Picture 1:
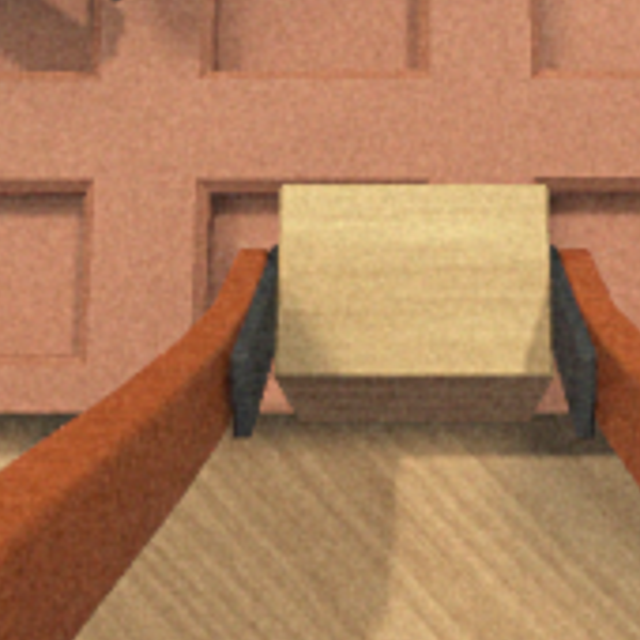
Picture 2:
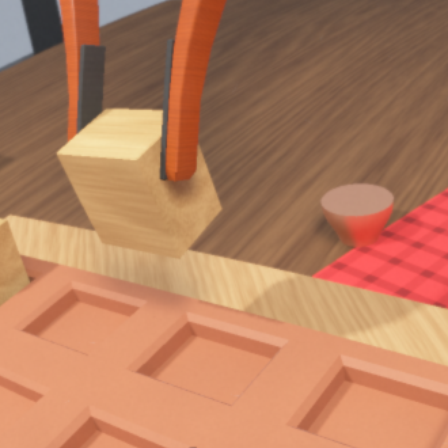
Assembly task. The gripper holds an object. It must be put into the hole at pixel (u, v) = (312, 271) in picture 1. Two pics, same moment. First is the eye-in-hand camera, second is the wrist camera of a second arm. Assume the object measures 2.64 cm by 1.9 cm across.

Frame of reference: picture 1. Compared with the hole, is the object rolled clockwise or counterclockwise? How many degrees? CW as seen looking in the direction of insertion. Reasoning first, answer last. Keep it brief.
Across its leading end, its midline runs from [302, 339] to [525, 339]
Matched to the hole, that would run from [302, 339] to [525, 339]
So it's rolled about 0°
Answer: 0°

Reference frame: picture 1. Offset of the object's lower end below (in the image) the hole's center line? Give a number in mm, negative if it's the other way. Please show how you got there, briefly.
Leading end at [414, 339], hole at [312, 271]
Gap along the axis ≈ 29.9 mm
Pushed straight in, it lands at [416, 339]
Its miss has a component of 67.8 px toward the bottom of the picture
Scale that way ≈ 7.1 px/mm
Offset = 67.8 / 7.1 = 9.5 mm
Answer: 9.5

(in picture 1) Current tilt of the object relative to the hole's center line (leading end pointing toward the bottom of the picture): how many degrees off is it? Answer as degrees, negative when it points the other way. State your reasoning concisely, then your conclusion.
Leading end at [414, 339]
20 mm back along its center line: [414, 300]
If it were straight, that would be at [411, 340]
The difference has a component of 40.0 px toward the top of the picture
At about 9.85 px/mm, that's 40.0 / 9.85 = 4.1 mm
Its back end leans asin(4.1 / 20) = 12° that way, so its leading end points toward the bottom of the picture
Answer: 12

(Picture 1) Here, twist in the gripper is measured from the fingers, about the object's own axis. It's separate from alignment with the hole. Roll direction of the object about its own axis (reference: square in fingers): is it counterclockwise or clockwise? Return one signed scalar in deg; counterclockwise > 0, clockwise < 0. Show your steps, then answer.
Across its leading end, its midline runs from [302, 339] to [525, 339]
Square in the fingers, that would run from [302, 339] to [525, 339]
So it's rolled about 0°
Answer: 0

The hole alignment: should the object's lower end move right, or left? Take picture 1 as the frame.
left
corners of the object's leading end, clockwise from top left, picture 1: [305, 261], [523, 261], [528, 421], [299, 421]
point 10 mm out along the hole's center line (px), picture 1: [305, 267]
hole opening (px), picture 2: [206, 354]
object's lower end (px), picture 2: [161, 227]
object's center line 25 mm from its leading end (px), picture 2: [126, 146]
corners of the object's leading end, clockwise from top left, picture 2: [145, 198], [222, 210], [179, 260], [102, 244]
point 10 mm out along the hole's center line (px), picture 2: [199, 323]
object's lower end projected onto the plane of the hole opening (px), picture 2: [184, 320]

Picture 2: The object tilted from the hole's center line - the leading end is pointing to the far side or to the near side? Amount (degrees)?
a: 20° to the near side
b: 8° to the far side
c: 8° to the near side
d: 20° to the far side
b
